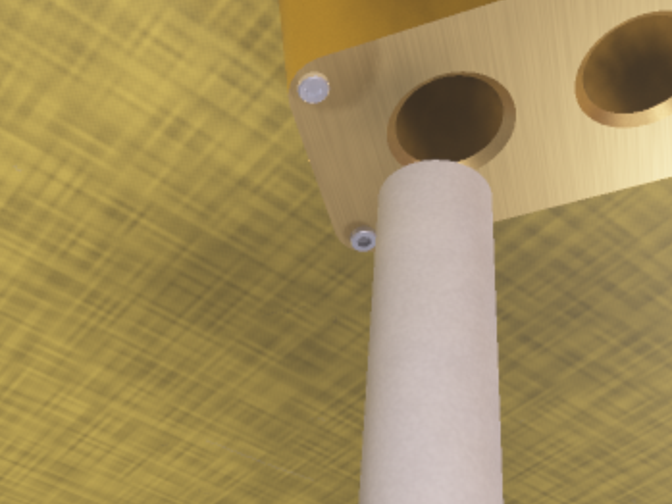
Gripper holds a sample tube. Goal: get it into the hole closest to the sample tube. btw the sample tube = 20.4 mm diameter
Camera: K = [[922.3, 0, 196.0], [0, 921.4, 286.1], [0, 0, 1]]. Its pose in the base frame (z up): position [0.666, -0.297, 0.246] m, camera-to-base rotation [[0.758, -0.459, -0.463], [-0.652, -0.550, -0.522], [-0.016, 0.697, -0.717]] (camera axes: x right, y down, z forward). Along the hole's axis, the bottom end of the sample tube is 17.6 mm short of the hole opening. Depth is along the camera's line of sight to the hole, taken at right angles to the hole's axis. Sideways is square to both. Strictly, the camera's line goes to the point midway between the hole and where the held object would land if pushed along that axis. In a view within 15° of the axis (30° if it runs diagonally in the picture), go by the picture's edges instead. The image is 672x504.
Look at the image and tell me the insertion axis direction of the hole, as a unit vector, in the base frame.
[0.00, 0.00, -1.00]
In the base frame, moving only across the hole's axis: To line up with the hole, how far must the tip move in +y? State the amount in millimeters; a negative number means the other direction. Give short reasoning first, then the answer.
Move right ≈ 6.5 mm, along [0.95, -0.30, 0.00]
Move away from the camera ≈ -0.8 mm, along [-0.30, -0.95, 0.00]
y: 6.5 × -0.3 + -0.8 × -0.95 = -1.2 mm
=> -1.2
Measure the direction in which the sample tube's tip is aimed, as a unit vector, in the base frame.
[0.21, 0.01, -0.98]
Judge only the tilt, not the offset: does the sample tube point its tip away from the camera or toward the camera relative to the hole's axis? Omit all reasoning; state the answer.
Toward
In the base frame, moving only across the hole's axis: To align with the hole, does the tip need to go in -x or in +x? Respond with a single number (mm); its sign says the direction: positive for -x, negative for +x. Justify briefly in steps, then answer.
Move right ≈ 6.5 mm, along [0.95, -0.30, 0.00]
Move away from the camera ≈ -0.8 mm, along [-0.30, -0.95, 0.00]
x: 6.5 × 0.95 + -0.8 × -0.3 = 6.4 mm
=> -6.4
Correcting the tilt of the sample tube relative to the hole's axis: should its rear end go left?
No
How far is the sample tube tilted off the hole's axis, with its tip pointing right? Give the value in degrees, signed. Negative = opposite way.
+11
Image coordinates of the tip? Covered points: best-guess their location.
[434, 195]
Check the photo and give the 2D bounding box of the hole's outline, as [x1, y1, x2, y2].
[397, 80, 505, 170]
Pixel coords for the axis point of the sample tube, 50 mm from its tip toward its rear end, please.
[430, 430]
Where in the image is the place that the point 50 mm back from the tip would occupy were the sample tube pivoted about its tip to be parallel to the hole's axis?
[491, 408]
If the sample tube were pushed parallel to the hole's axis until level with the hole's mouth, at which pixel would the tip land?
[419, 140]
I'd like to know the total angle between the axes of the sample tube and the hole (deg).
12°
